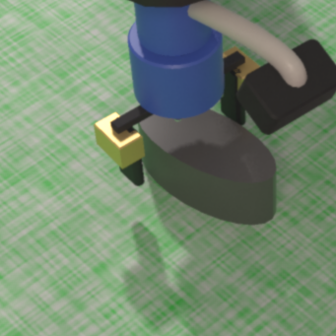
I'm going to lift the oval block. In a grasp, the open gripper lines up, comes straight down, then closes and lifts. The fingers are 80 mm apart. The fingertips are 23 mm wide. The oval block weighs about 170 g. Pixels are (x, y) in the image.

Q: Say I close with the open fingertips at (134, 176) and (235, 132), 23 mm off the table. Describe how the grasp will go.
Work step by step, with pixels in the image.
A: Way in: clear.
The fingers overlap it by 20 mm from their tips.
Width at the pads: 56 mm
Once gripped, the pads press on it about 5° from head-on.
Weight: about 170 g
Center of mass: (206, 160), 13 mm horizontally from the middle of where it's gripped
The pads can hold that.
Answer: It's held firmly, and lifts cleanly.
